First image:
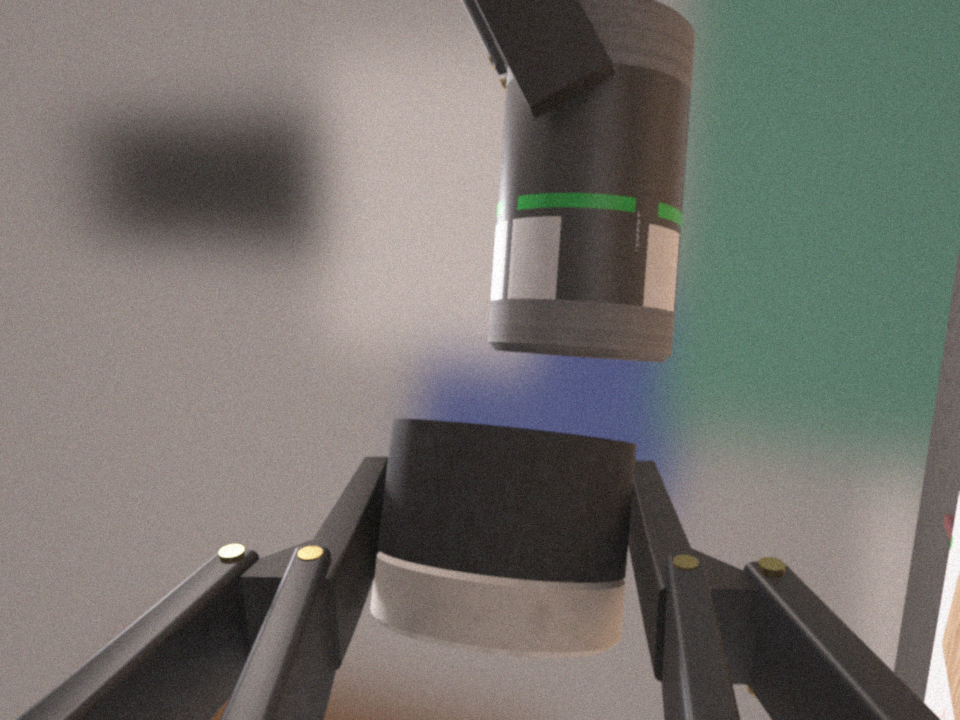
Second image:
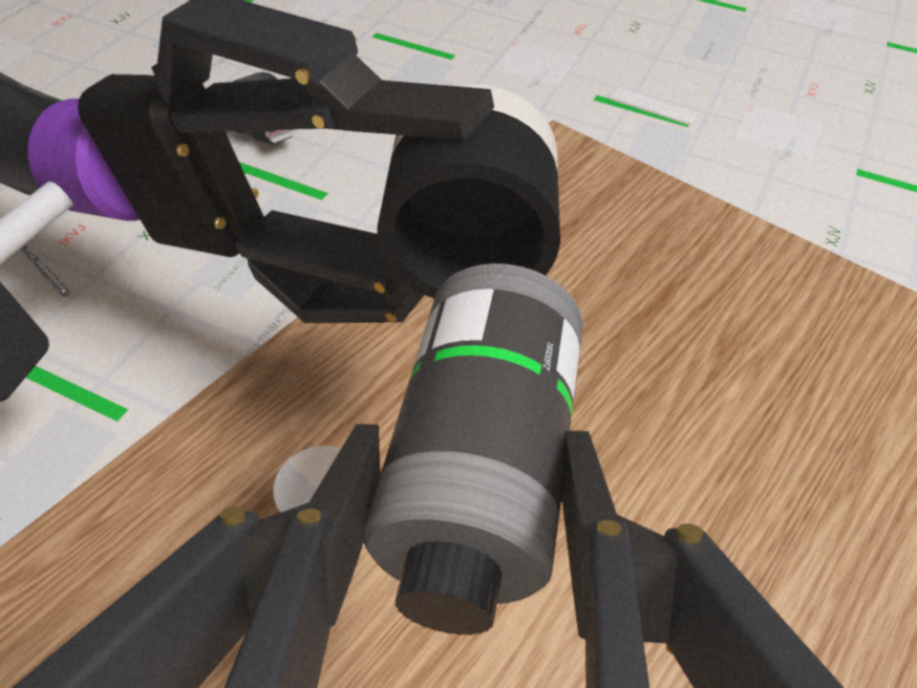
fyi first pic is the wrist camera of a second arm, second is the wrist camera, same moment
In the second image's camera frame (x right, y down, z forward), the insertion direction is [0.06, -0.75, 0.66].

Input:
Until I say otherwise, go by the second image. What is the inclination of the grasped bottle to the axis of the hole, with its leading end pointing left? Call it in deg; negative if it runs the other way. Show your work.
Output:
Leading end at [507, 315]
50 mm back along its center line: [478, 451]
If it were straight, that would be at [503, 453]
The difference has a component of 25.4 px left
At about 3.8 px/mm, that's 25.4 / 3.8 = 6.7 mm
Its back end leans asin(6.7 / 50) = 8° that way, so its leading end points right
Final answer: -8
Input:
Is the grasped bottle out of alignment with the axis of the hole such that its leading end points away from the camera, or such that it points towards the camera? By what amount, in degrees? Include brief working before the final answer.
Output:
If it were straight, the grasped bottle would be seen about 46° from end-on
It's seen about 47° from end-on
Its back end leans 47 - 46 = 1° away from the camera, so its leading end points towards the camera
Final answer: towards, 1 deg
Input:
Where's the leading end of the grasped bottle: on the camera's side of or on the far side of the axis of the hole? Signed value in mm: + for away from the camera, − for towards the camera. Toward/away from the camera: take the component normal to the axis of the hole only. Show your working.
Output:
The second image: leading end at [507, 315], hole at [468, 240]
The first image: leading end at [577, 356], hole at [513, 432]
Let g be the gap along the axis, d the offset away from the second image's camera, and s the offset to the right in the second image
s ≈ 13.4 mm
In the second image it looks 21.7 mm out along the axis: 0.65 g + 0.76 d - 0.03 s = 21.7
In the first image it looks 20.8 mm out along the axis: 1.0 g + 0.01 d - 0.04 s = 20.8
Solving: g = 21.2 mm, d = 10.9 mm
Final answer: 10.9
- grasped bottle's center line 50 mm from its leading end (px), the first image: [592, 159]
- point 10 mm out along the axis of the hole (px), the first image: [518, 391]
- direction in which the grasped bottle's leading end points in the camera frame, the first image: [-0.07, 1.00, 0.01]
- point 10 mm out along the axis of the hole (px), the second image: [466, 262]
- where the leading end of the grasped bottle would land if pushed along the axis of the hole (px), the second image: [508, 268]
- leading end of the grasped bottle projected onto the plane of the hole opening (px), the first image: [570, 440]
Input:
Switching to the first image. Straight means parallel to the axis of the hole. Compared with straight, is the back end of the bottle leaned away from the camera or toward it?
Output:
Toward the camera
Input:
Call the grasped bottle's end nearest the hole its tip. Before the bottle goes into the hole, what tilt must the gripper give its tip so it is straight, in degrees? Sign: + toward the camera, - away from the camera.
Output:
+8°
